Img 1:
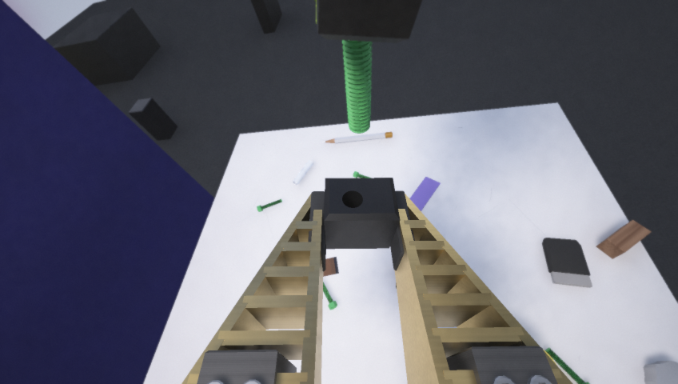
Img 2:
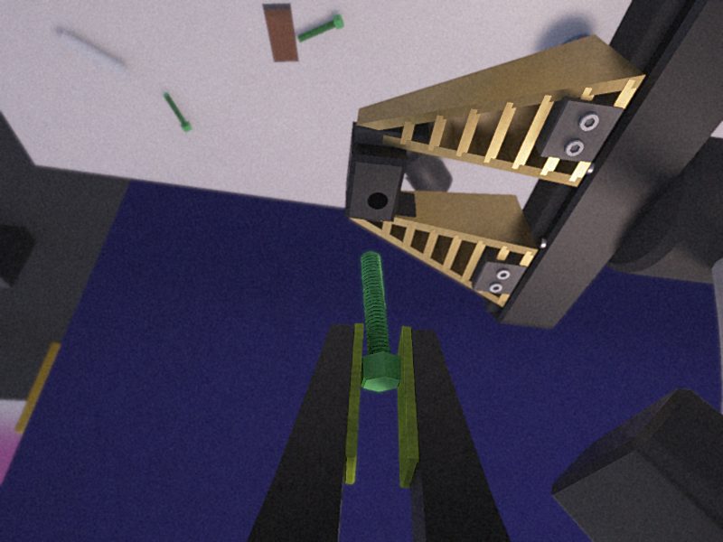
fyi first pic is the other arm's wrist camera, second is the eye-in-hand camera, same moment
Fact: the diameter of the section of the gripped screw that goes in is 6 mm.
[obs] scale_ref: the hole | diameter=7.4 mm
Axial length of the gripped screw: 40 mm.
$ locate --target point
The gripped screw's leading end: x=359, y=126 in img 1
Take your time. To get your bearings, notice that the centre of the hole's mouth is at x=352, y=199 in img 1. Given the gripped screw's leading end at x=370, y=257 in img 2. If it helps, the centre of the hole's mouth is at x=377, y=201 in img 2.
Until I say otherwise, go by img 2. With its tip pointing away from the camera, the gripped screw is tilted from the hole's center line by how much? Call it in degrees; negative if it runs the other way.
-6
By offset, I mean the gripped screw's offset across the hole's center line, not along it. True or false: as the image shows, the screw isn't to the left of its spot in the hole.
False
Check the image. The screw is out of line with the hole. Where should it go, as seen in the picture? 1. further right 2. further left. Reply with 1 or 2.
1
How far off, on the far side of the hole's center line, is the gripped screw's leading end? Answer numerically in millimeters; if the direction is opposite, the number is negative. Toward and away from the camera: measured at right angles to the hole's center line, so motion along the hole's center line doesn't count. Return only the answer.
-1.2
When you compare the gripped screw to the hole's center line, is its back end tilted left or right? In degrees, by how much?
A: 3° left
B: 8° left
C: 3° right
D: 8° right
C
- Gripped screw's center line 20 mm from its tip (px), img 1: x=357, y=54
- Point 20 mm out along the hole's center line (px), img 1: x=355, y=160
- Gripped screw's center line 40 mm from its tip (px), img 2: x=381, y=383
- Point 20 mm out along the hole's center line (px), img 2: x=379, y=237
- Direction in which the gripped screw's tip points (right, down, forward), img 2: [-0.05, -0.79, 0.61]
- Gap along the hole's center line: 30.1 mm
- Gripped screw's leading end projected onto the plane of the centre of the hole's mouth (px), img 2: x=368, y=198
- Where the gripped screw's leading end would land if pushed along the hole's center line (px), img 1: x=353, y=191
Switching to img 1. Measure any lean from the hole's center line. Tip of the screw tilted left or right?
Right
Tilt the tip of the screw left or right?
Left
